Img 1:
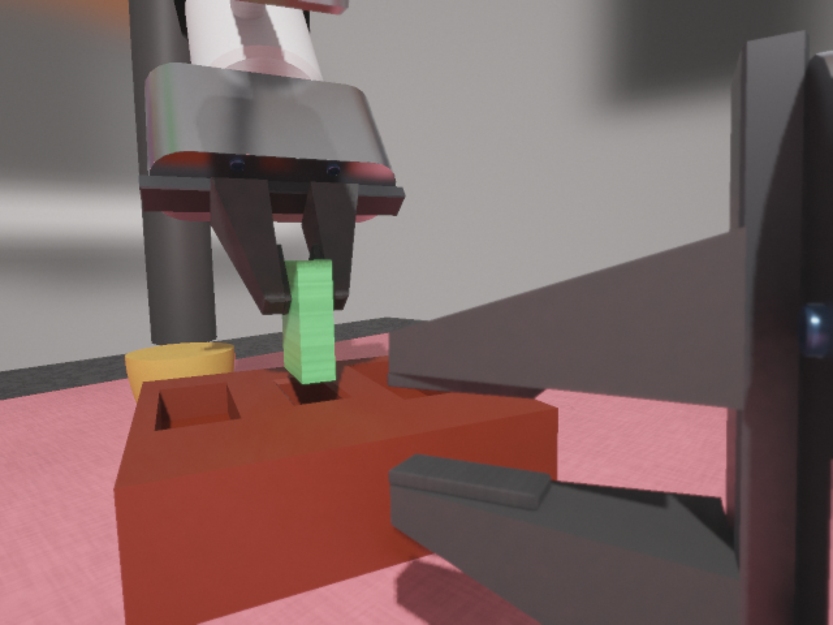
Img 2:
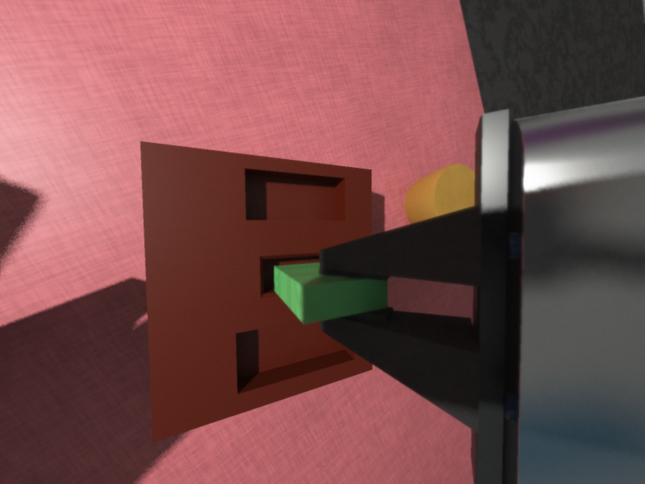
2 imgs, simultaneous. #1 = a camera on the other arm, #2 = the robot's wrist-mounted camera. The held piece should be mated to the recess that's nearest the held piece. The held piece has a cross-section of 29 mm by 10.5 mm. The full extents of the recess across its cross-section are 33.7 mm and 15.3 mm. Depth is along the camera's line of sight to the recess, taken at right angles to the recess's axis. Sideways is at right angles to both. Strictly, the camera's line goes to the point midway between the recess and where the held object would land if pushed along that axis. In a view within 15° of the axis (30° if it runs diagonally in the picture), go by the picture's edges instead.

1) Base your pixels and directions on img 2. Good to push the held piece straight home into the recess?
Yes. It's lined up and straight, so guide it straight in.
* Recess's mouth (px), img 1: (309, 388)
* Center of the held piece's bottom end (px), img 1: (308, 373)
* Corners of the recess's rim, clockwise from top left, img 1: (277, 380), (319, 375), (346, 396), (297, 403)
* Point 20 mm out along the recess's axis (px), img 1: (307, 329)
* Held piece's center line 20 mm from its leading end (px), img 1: (305, 314)
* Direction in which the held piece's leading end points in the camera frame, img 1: [0.02, 0.99, 0.10]
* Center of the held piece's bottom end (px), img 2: (306, 275)
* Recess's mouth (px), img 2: (301, 273)
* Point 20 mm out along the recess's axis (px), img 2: (317, 282)
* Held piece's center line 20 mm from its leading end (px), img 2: (325, 284)
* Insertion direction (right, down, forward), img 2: [-0.44, -0.03, 0.90]
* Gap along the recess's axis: 4.9 mm
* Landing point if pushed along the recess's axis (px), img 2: (303, 273)
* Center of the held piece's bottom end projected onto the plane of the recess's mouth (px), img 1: (308, 387)

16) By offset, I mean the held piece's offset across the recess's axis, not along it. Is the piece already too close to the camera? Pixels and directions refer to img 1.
No
